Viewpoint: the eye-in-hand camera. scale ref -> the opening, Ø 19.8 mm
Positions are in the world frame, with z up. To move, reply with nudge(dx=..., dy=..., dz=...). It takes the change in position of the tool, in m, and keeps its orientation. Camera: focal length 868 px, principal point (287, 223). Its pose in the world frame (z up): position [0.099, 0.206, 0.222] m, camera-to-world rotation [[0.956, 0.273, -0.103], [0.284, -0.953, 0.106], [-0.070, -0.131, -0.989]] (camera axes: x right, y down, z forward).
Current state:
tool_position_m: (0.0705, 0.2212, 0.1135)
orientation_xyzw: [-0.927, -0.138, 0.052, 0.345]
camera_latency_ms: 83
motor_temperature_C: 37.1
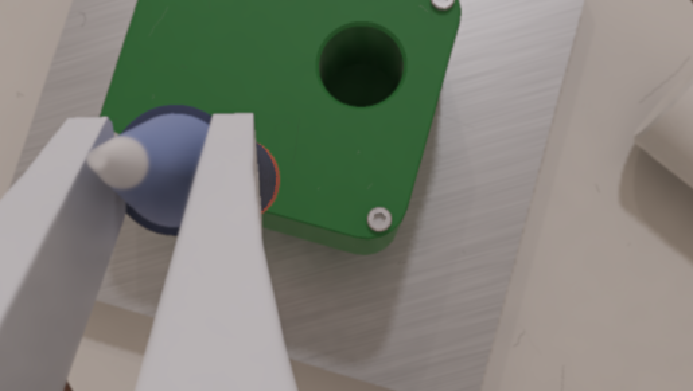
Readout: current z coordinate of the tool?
0.1135
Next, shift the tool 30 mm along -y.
nudge(dx=0.0000, dy=-0.0300, dz=0.0000)
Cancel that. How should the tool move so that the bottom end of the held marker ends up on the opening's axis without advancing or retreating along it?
nudge(dx=0.0168, dy=0.0360, dz=0.0000)
